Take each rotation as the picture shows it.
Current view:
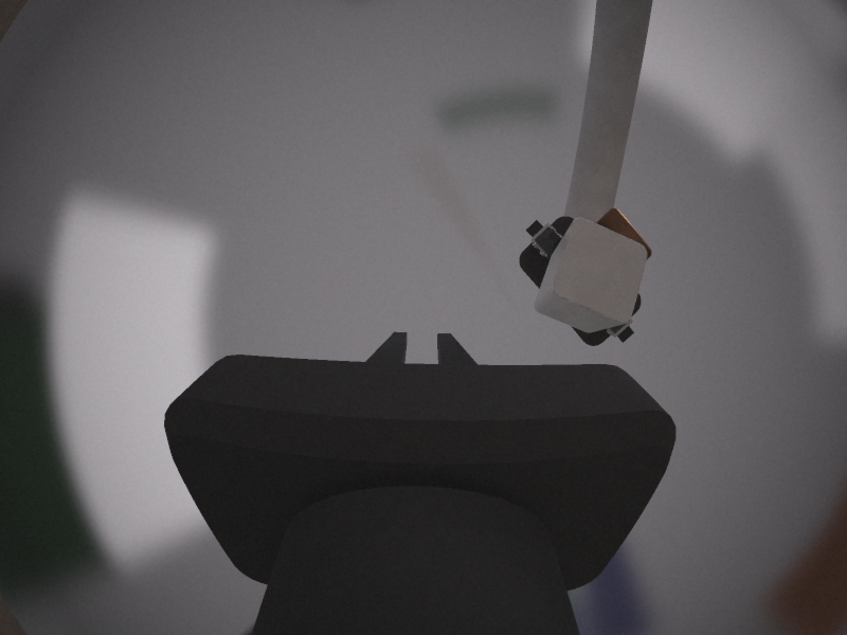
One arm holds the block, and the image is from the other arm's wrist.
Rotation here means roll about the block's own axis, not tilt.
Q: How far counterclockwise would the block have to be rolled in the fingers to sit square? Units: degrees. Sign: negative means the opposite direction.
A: -27.7
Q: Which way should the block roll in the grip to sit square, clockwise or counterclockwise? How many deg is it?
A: clockwise, 27.7°
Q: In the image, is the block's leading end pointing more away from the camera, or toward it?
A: toward
